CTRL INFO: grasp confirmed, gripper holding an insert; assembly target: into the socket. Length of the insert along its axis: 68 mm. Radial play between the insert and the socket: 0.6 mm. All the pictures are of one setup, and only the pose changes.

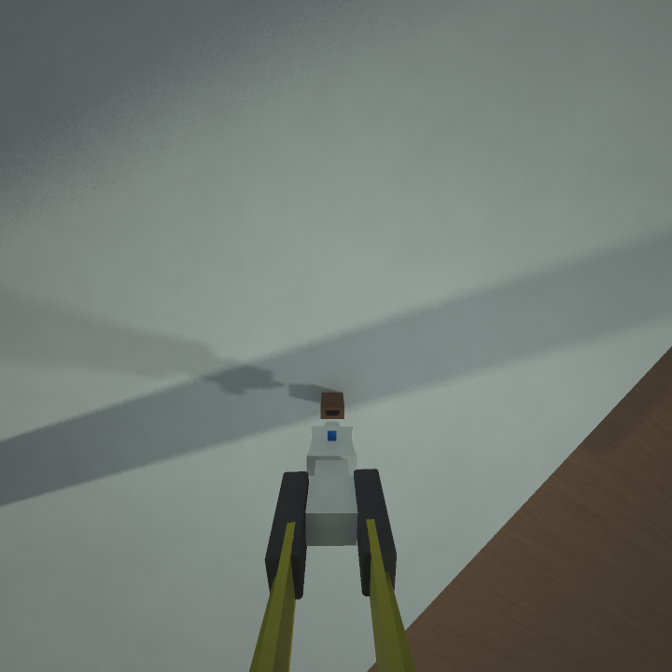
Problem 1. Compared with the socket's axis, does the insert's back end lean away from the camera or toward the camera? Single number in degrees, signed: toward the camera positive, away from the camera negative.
0
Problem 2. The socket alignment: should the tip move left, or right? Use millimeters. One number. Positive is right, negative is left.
0.4
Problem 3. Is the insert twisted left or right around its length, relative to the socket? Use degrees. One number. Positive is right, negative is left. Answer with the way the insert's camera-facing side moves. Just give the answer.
0
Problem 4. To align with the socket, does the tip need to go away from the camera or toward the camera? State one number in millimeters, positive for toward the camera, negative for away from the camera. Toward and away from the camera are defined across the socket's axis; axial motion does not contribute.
0.0
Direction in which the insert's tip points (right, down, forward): [-0.02, -0.22, 0.97]
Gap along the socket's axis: 11.4 mm

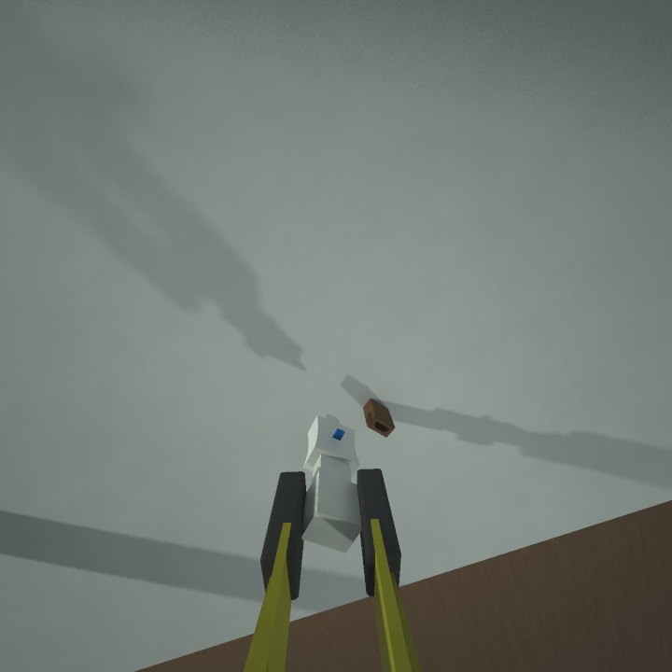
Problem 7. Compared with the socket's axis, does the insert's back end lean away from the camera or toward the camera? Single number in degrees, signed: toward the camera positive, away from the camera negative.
0
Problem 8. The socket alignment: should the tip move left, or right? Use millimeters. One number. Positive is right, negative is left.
28.7
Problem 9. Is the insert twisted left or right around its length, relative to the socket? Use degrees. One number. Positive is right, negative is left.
-8
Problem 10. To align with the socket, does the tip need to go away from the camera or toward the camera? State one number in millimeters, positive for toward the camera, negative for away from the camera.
-14.3
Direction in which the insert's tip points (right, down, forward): [-0.03, -0.30, 0.95]
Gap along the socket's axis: 2.2 mm

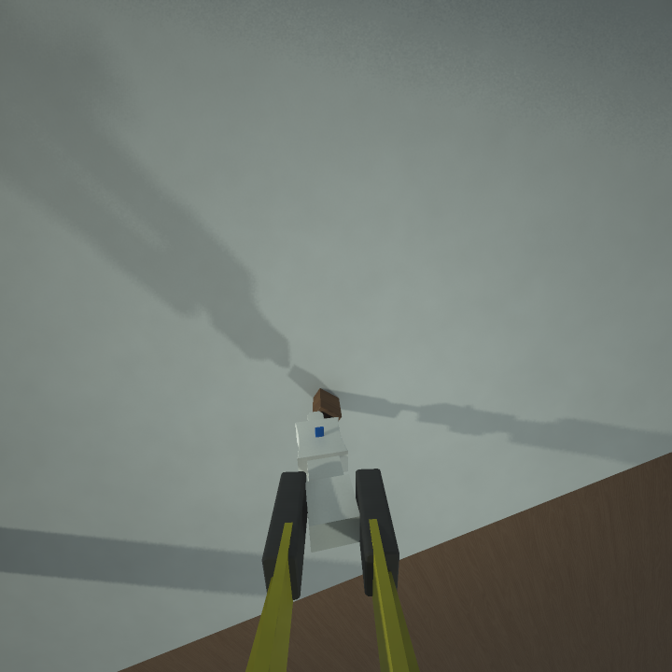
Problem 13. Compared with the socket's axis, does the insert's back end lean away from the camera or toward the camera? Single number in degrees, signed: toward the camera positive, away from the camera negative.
-2
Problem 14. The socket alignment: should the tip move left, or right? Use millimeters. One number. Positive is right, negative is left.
7.5
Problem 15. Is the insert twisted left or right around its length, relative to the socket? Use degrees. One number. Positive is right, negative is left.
-34
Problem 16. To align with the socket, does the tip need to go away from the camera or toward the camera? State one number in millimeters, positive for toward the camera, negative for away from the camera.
-4.9
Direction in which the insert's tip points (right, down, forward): [-0.19, -0.36, 0.92]
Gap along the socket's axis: 2.0 mm

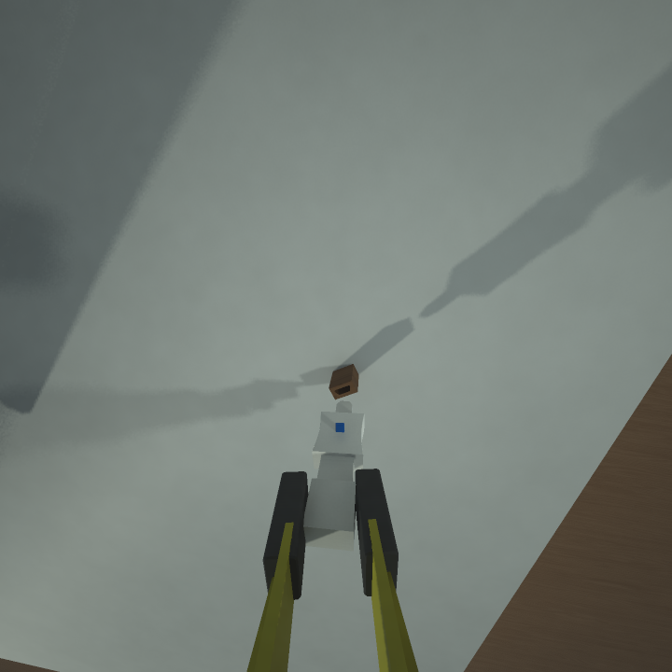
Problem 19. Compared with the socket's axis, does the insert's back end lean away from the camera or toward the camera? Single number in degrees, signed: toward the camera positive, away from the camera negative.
-8
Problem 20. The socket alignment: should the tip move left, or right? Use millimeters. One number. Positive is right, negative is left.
-2.1
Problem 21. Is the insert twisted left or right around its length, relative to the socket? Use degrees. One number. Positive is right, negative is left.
24
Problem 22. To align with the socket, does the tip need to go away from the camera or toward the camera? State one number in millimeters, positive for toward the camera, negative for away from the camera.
3.0
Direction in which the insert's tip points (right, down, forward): [0.11, -0.49, 0.87]
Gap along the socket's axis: 7.2 mm

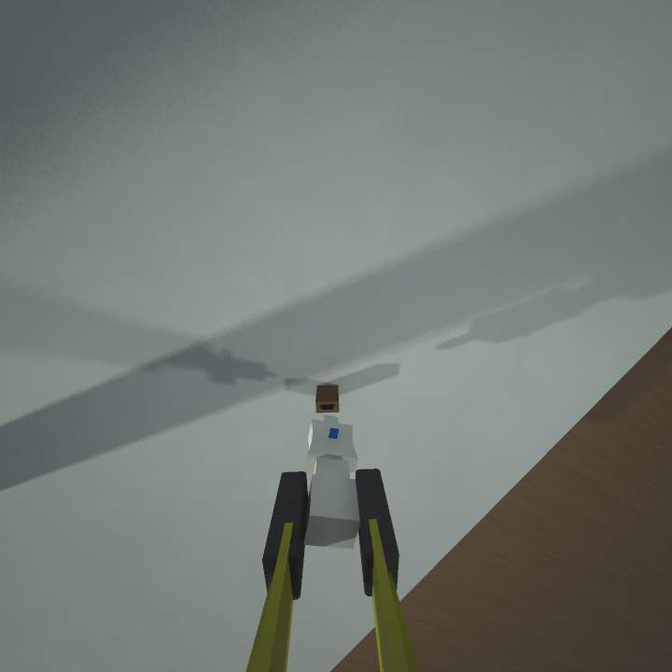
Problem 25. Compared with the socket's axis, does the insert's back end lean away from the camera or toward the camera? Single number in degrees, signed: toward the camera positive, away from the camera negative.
0
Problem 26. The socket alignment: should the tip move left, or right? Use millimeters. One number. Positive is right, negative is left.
-2.0
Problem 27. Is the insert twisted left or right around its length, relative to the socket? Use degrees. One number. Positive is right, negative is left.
12
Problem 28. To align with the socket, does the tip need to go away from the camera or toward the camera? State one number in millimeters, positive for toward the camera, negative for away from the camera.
-3.1
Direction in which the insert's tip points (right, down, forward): [-0.03, -0.30, 0.95]
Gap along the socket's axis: 15.2 mm

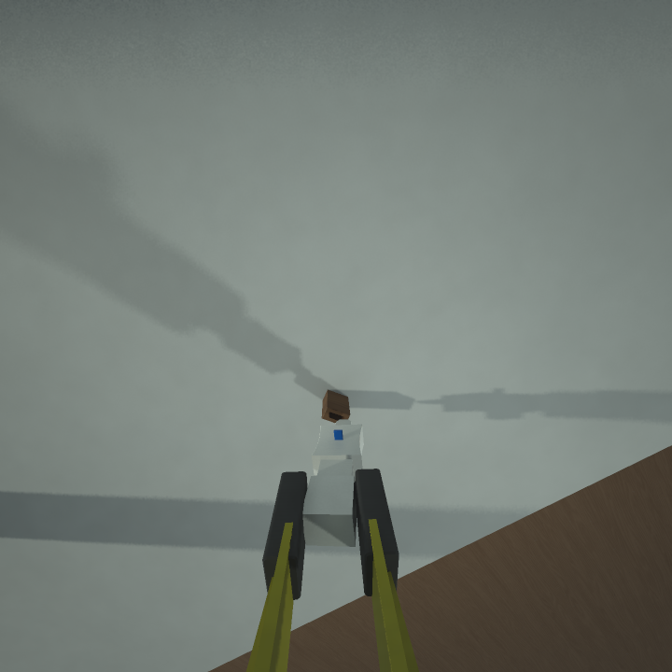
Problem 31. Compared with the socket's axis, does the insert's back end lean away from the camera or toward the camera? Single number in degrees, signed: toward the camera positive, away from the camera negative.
3
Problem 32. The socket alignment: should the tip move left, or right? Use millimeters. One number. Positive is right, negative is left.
-4.8
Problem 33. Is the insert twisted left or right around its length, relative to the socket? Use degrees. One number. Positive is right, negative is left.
-28
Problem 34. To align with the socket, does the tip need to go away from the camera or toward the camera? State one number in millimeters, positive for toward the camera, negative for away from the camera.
0.7
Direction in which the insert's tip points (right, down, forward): [0.10, -0.25, 0.96]
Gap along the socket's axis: 3.2 mm

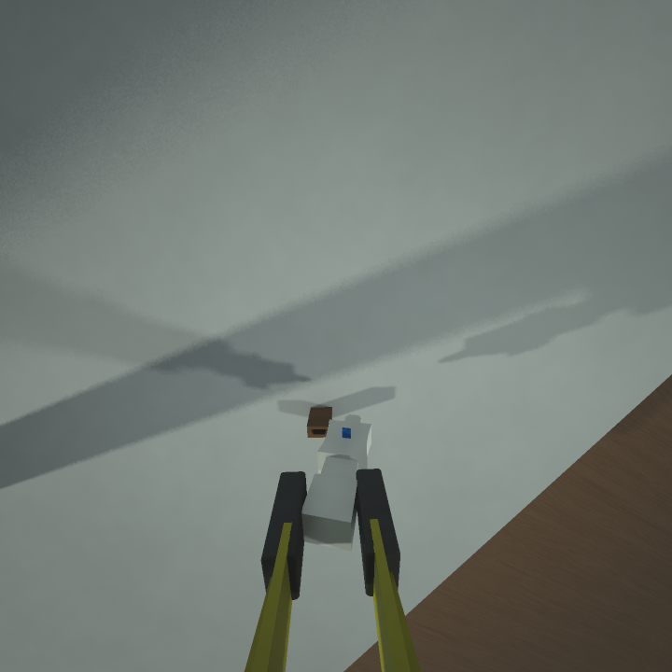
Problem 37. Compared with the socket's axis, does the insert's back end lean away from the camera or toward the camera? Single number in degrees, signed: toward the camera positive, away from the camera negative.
-1
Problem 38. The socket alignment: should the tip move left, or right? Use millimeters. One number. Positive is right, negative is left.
-21.0
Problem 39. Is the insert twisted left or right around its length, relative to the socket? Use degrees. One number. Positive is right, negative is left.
0
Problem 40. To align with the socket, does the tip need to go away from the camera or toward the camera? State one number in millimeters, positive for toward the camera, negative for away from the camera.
-17.8
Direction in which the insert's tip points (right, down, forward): [0.20, -0.31, 0.93]
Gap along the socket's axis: 7.3 mm

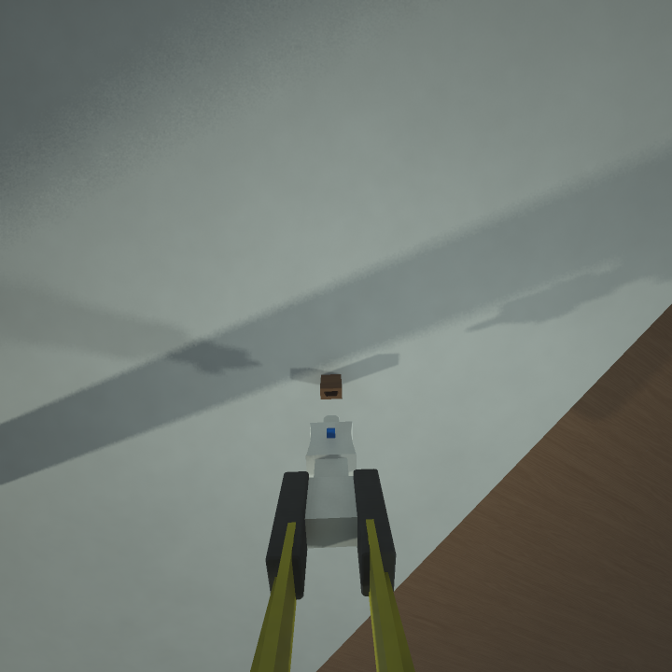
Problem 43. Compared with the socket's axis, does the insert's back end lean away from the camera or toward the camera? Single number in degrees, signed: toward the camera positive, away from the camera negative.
0
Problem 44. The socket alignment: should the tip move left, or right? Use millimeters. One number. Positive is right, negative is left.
0.0
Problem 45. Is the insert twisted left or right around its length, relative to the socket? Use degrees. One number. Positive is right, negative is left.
0
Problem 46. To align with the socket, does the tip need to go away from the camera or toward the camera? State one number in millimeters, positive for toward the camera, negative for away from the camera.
0.0
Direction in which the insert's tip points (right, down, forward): [-0.03, -0.30, 0.95]
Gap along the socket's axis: 26.9 mm
